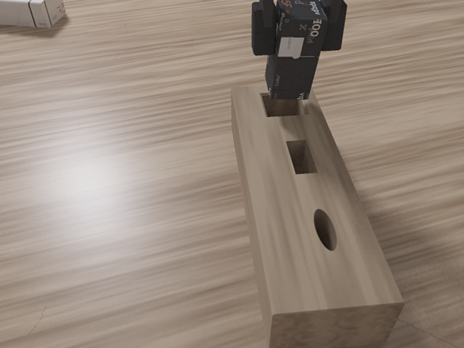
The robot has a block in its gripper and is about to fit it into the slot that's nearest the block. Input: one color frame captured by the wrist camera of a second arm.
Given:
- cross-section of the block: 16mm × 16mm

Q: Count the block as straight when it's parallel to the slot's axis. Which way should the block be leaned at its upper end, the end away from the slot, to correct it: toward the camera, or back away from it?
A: Back away from it

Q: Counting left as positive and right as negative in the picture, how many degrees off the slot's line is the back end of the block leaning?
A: -5.6°

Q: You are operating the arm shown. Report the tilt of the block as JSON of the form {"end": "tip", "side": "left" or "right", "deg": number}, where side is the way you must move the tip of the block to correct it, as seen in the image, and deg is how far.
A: {"end": "tip", "side": "right", "deg": 5.6}
